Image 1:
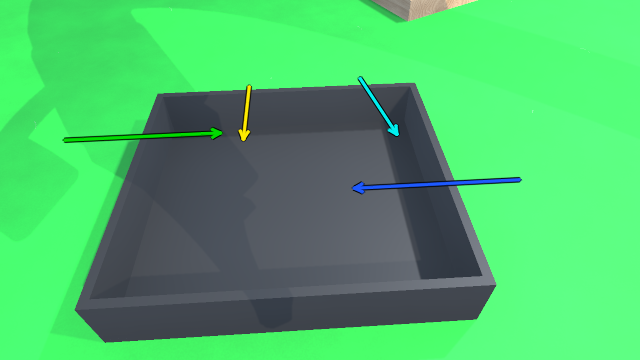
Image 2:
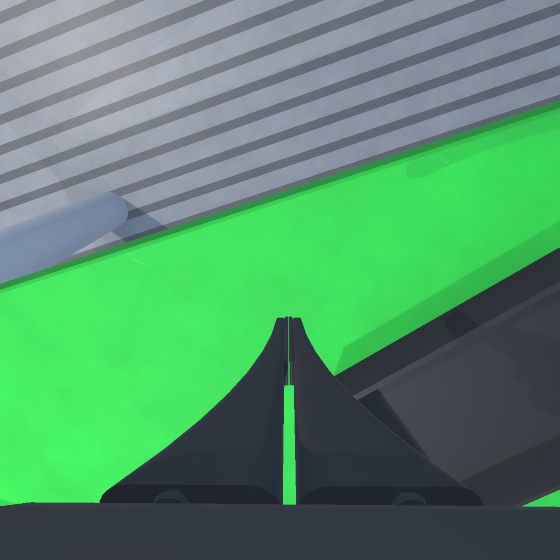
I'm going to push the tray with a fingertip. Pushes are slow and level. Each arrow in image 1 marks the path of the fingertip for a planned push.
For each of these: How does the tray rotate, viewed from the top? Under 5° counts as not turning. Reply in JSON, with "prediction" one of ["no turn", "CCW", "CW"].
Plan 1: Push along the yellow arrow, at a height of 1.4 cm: {"prediction": "CCW"}
